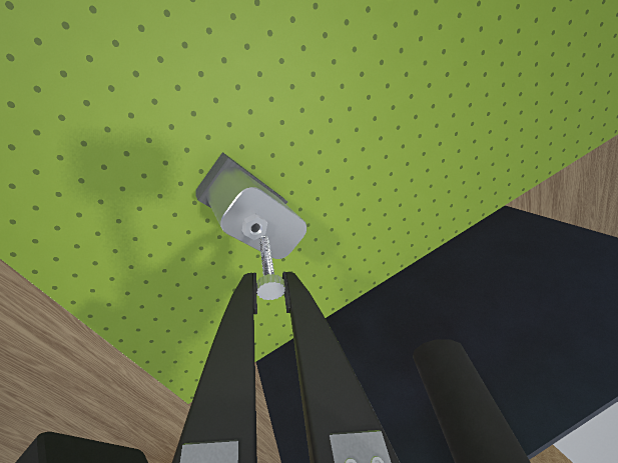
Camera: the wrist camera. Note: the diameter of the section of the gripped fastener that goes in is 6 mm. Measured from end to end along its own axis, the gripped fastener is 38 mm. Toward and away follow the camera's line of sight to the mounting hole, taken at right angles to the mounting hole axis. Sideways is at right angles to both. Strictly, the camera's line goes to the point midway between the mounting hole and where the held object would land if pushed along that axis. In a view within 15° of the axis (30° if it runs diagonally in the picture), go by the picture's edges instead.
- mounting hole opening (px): (256, 228)
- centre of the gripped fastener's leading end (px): (264, 239)
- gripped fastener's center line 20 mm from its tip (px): (267, 263)
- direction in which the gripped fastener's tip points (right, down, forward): [-0.10, -0.63, 0.77]
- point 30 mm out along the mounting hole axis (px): (274, 253)
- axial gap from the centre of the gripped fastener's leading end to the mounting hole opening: 15.9 mm
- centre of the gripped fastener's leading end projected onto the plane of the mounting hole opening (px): (255, 227)
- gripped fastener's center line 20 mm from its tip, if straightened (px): (277, 257)
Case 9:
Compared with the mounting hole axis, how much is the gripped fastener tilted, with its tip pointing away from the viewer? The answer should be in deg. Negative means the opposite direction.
-1
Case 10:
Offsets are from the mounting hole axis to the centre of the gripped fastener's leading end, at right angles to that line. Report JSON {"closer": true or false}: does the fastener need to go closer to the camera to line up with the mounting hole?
{"closer": false}
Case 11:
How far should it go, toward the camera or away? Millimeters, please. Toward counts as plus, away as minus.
-1.7 mm
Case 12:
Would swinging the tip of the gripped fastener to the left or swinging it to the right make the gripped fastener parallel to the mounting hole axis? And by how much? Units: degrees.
19° left
